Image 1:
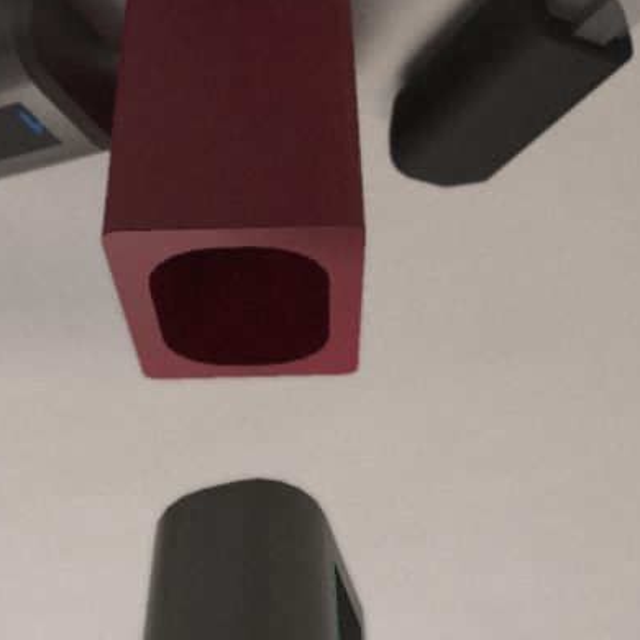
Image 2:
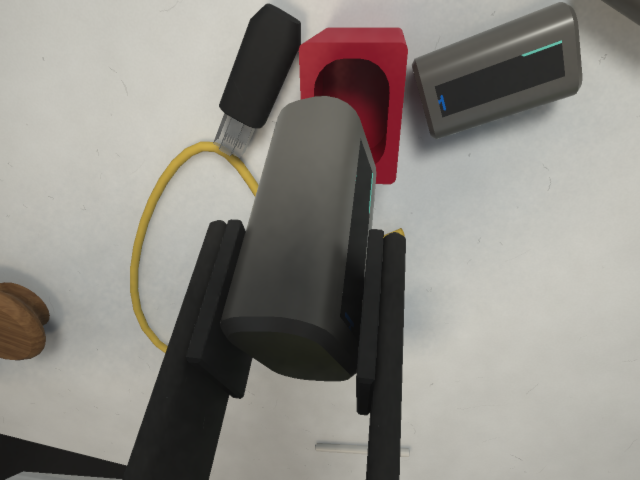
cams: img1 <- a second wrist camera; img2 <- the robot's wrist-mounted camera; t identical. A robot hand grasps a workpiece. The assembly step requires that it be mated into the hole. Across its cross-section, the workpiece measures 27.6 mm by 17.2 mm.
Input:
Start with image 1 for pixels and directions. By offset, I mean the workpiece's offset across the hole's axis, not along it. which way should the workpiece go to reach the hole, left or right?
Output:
left
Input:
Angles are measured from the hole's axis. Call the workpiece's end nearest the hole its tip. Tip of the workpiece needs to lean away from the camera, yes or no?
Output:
No
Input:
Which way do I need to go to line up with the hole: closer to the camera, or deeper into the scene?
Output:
Closer to the camera.
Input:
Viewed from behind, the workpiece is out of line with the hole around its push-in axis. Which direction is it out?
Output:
Counterclockwise
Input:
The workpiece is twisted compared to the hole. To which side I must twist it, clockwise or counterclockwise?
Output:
Clockwise
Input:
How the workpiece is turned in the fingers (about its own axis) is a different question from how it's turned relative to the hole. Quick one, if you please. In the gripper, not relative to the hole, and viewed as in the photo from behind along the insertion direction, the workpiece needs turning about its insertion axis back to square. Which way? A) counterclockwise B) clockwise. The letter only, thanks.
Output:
B
